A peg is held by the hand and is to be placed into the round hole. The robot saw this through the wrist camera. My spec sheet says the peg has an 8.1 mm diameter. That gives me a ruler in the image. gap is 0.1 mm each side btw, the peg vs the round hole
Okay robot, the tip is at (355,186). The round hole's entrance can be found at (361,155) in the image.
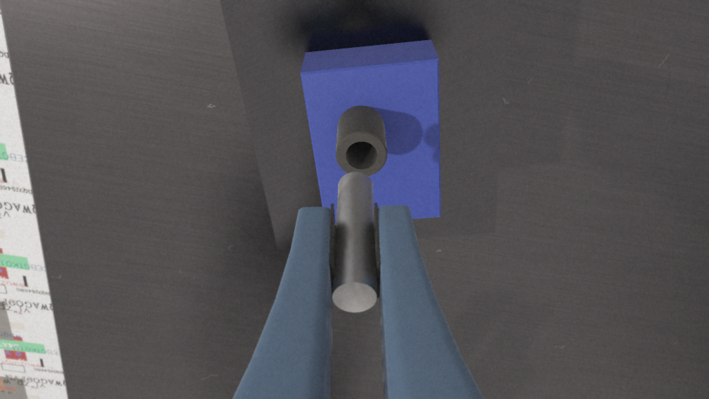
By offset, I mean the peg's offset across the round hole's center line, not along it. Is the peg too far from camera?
No
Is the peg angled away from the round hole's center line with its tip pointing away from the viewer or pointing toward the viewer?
Toward
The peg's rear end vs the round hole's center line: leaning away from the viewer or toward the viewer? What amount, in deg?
Away, 4°
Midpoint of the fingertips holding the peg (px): (354,222)
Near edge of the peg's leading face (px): (355,171)
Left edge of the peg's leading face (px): (338,186)
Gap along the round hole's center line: 18.4 mm
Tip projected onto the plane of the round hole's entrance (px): (355,148)
